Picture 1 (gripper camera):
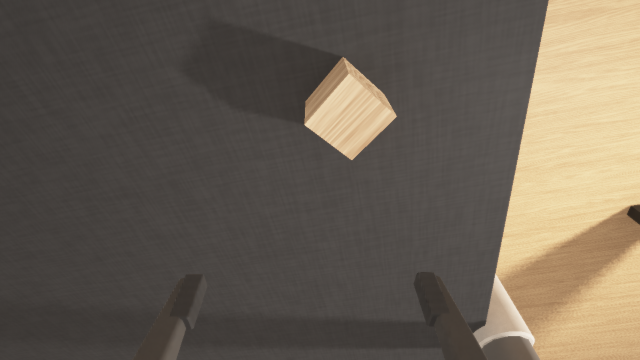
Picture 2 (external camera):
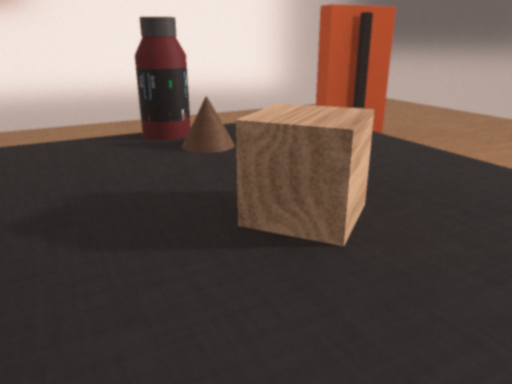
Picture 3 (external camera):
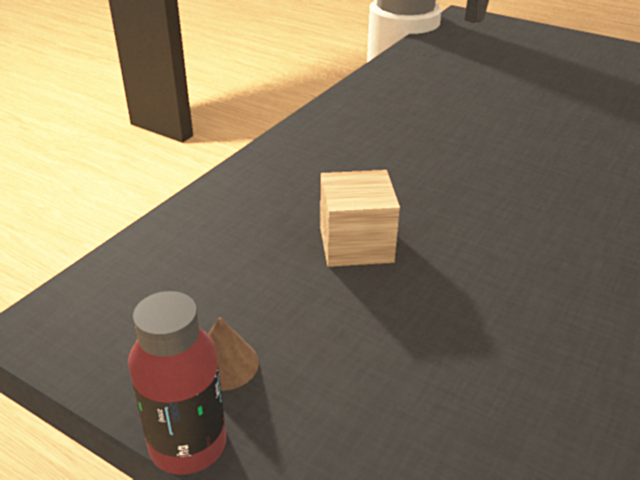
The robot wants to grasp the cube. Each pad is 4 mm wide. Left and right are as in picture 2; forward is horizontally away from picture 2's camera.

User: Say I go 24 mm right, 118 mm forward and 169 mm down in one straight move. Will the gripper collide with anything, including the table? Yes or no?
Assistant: No
